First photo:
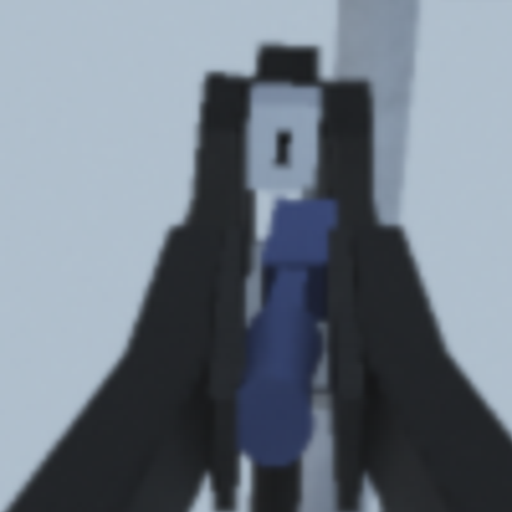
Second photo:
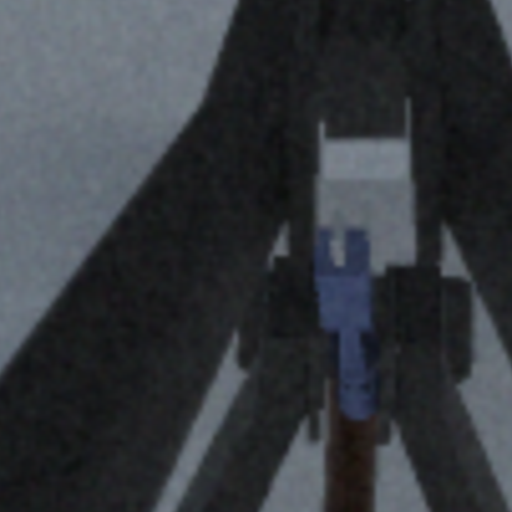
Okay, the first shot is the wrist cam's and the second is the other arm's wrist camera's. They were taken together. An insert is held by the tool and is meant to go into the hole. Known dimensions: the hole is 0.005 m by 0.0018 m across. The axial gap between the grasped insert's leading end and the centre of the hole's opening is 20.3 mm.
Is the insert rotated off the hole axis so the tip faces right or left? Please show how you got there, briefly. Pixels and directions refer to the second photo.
Tip at (337, 224)
30 mm back along its center line: (354, 348)
If it were straight, that would be at (341, 348)
The difference has a component of 13.4 px right
At about 7.14 px/mm, that's 13.4 / 7.14 = 1.9 mm
Its back end leans asin(1.9 / 30) = 4° that way, so its tip points left
So: left

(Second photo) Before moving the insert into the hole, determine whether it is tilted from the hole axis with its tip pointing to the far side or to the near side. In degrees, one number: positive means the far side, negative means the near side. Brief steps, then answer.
Tip at (337, 224)
30 mm back along its center line: (354, 348)
If it were straight, that would be at (341, 348)
The difference has a component of 1.1 px to the near side
At about 6.51 px/mm, that's 1.1 / 6.51 = 0.2 mm
Its back end leans asin(0.2 / 30) = 0° that way
So: 0

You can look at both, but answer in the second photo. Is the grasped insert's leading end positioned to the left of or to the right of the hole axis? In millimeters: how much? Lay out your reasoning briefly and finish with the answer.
Tip at (337, 224), hole at (364, 136)
Gap along the axis ≈ 20.3 mm
Pushed straight in, it lands at (333, 121)
Its miss has a component of 30.4 px left
Scale that way ≈ 8.9 px/mm
Offset = 30.4 / 8.9 = 3.4 mm
So: 3.4 mm left

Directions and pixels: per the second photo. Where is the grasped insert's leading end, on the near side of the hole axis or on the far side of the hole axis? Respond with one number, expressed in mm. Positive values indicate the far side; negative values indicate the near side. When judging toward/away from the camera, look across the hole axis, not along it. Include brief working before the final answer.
Tip at (337, 224), hole at (364, 136)
Gap along the axis ≈ 20.3 mm
Pushed straight in, it lands at (333, 121)
Its miss has a component of 16.0 px to the far side
Scale that way ≈ 7.1 px/mm
Offset = 16.0 / 7.1 = 2.3 mm
So: 2.3

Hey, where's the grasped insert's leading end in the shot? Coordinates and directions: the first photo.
(309, 204)

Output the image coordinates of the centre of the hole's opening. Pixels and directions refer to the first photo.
(282, 149)

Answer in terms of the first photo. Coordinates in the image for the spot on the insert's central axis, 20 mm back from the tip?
(293, 293)

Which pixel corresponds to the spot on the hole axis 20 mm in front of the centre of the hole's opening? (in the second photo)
(365, 238)

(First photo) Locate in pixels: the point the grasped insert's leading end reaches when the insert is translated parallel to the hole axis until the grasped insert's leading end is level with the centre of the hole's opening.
(311, 134)

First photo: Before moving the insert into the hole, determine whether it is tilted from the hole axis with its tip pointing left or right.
right

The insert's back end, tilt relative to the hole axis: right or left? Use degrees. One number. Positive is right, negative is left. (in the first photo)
-4
